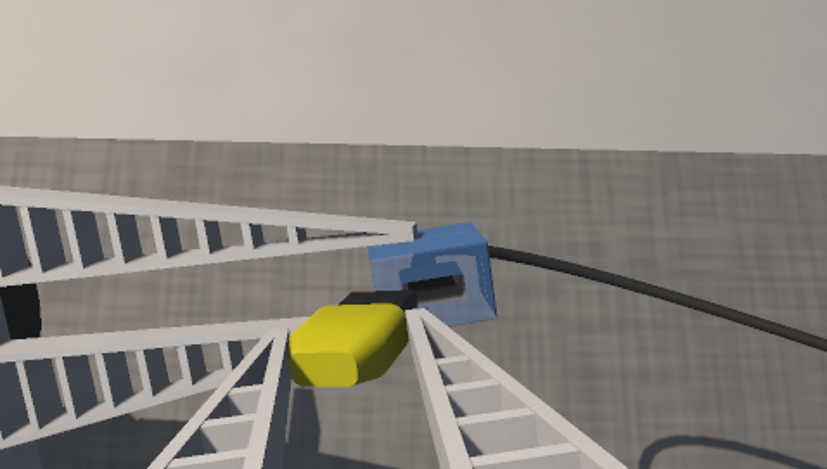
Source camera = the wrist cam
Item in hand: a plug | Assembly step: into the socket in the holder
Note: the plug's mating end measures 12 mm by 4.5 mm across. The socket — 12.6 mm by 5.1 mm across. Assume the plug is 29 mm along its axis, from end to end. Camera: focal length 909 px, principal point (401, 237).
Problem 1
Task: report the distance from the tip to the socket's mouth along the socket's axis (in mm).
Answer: 25.5 mm
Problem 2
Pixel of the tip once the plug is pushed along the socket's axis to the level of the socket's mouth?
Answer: (378, 269)
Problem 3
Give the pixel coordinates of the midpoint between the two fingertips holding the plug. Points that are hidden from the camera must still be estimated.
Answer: (349, 334)
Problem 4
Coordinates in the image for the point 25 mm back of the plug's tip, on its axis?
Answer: (333, 357)
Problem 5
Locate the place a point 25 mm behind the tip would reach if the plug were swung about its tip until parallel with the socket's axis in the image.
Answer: (393, 347)
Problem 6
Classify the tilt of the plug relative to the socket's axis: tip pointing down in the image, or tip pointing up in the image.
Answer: Up
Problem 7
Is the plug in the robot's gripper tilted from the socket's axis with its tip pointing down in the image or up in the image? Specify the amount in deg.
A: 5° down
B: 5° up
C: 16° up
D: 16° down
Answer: B
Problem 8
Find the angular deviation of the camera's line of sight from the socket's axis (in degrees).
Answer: 16°
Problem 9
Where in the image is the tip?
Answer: (384, 302)
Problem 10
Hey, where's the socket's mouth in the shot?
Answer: (434, 290)
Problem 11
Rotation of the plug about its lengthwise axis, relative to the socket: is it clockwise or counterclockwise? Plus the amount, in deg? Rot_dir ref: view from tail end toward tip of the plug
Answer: Clockwise, 1°
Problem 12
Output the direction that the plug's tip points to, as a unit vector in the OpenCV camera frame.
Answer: [0.28, -0.26, 0.92]
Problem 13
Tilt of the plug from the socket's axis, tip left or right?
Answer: Right
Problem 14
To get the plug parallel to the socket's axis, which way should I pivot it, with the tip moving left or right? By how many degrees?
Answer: Left, 21°
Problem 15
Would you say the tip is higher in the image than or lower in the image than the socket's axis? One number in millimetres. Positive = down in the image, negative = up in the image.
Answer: -4.5
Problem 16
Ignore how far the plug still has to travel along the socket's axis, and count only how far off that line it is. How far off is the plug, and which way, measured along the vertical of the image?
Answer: 4.5 mm toward the top
